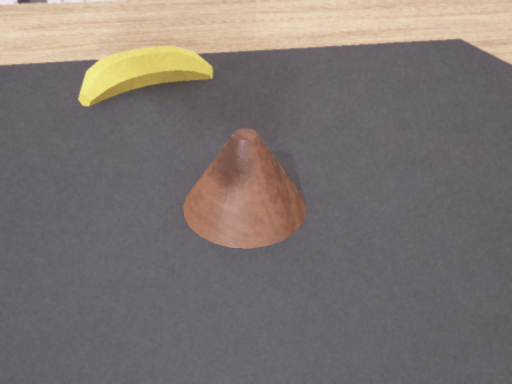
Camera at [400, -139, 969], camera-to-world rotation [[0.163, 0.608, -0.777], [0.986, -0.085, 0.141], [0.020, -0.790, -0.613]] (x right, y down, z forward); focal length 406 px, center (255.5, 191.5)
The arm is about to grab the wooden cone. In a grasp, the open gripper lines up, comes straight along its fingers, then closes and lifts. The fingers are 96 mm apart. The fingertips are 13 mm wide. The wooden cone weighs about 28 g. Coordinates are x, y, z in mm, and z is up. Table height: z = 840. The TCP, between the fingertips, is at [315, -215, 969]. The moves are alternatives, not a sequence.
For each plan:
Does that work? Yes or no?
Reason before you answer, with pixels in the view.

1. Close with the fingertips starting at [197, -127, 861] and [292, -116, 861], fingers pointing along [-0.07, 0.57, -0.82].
Open fingertips: [214, 122] and [264, 239]
Their height above the table: 21 mm
Way in: clear.
The fingers overlap it by 14 mm from their tips.
They meet a corner or a slope.
That's too steep for friction to hold.
Answer: No

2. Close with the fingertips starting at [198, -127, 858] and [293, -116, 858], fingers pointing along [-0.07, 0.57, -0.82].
Open fingertips: [215, 128] and [265, 248]
Their height above the table: 18 mm
Way in: clear.
The fingers overlap it by 16 mm from their tips.
They meet a corner or a slope.
That's too steep for friction to hold.
Answer: No
